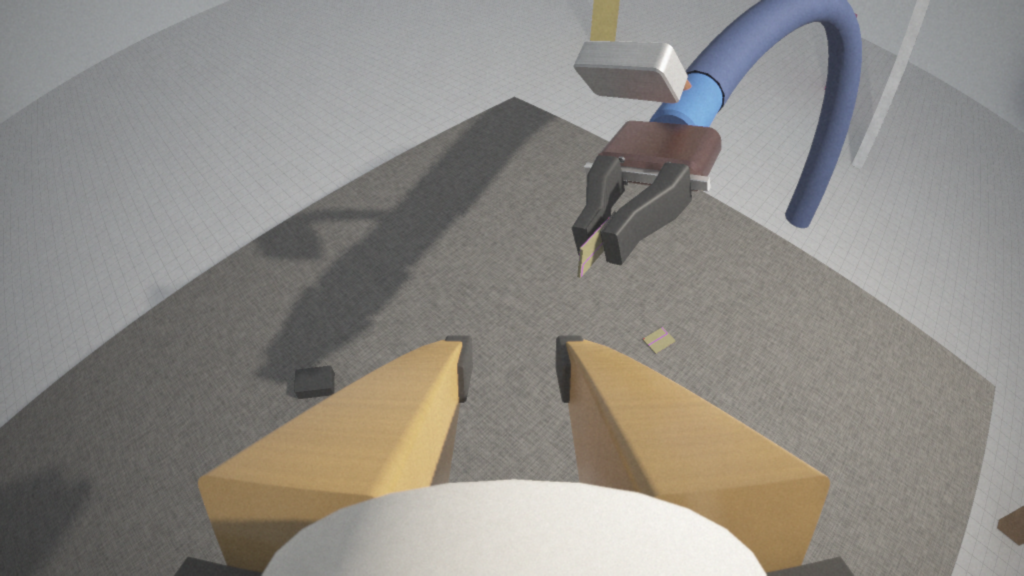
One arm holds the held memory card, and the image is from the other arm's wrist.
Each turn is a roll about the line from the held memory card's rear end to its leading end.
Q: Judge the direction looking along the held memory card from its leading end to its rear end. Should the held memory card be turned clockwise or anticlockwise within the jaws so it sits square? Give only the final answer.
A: anticlockwise

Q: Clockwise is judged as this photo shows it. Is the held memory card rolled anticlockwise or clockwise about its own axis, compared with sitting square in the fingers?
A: clockwise
